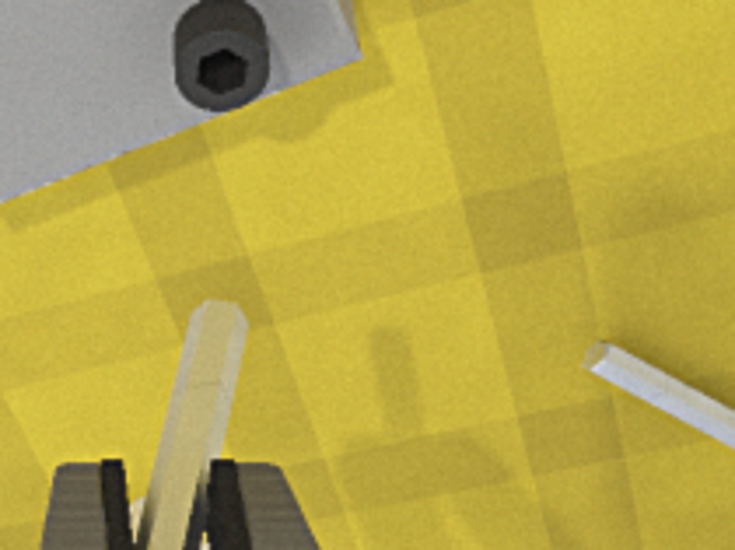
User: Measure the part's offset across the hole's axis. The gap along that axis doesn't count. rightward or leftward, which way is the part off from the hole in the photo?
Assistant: leftward
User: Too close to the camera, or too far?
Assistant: Too far.
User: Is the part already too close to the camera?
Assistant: No
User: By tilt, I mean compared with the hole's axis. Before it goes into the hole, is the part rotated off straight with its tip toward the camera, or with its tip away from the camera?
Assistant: It's rotated with its tip toward the camera.
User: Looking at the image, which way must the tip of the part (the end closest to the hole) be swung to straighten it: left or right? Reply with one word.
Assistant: left
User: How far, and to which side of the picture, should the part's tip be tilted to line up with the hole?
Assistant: 12° to the left
